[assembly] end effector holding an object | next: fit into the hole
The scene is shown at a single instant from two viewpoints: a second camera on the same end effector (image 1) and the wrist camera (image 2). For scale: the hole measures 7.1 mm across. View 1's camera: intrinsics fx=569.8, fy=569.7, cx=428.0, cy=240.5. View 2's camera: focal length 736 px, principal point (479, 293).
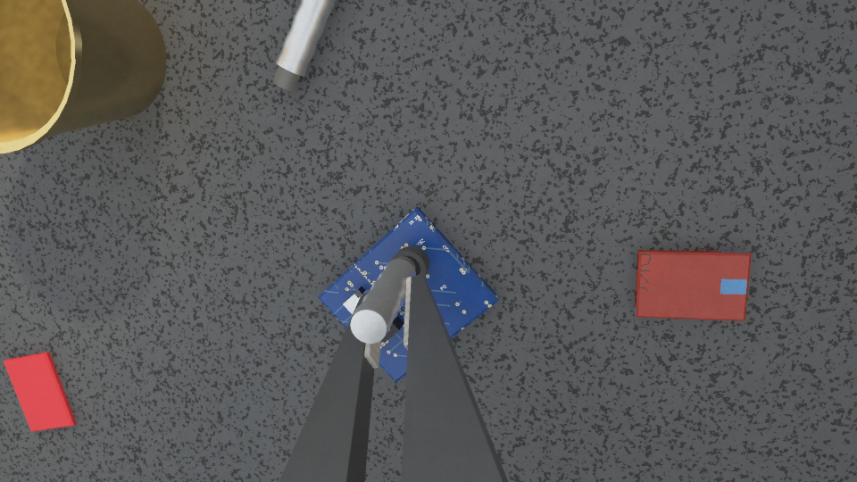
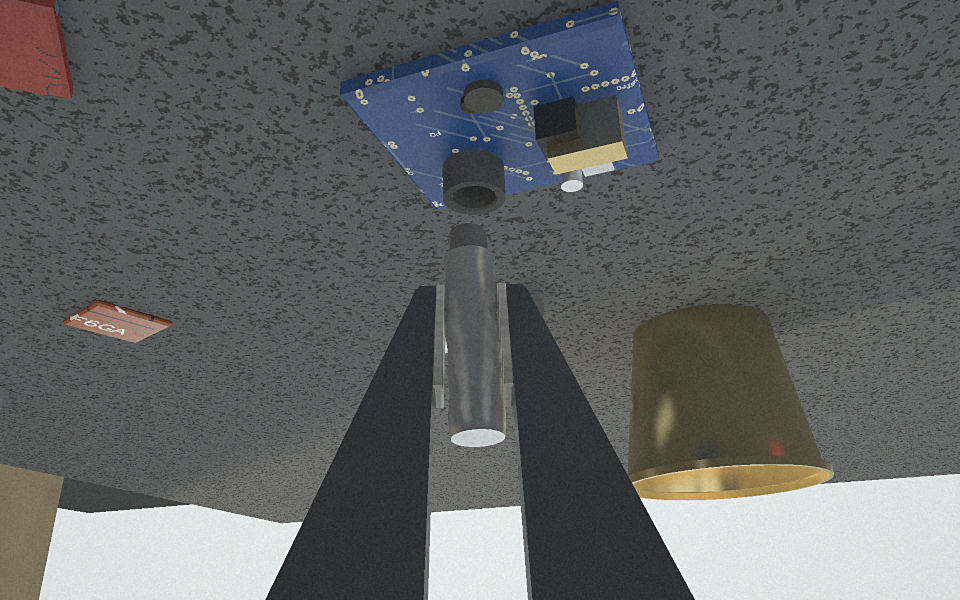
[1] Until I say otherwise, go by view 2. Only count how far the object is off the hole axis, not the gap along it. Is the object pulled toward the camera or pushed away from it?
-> pushed

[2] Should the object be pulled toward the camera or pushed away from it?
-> pulled

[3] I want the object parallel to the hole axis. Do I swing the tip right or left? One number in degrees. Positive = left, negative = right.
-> -1.4

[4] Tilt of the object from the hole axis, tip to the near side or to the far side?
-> Far side

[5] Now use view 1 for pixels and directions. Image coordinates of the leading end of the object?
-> (404, 267)

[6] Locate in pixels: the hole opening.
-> (407, 269)

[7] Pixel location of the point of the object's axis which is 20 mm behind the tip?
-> (385, 297)

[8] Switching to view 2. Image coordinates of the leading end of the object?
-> (467, 233)

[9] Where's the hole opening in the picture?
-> (474, 198)

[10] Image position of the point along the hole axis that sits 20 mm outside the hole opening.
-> (477, 310)

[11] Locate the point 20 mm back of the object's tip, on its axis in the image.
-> (473, 343)

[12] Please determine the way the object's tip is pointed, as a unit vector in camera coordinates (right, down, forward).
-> [-0.05, -0.87, 0.49]

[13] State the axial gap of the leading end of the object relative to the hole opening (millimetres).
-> 5.5 mm

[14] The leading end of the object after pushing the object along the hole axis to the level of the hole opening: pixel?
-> (467, 204)

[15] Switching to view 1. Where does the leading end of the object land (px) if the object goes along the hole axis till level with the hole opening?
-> (408, 261)
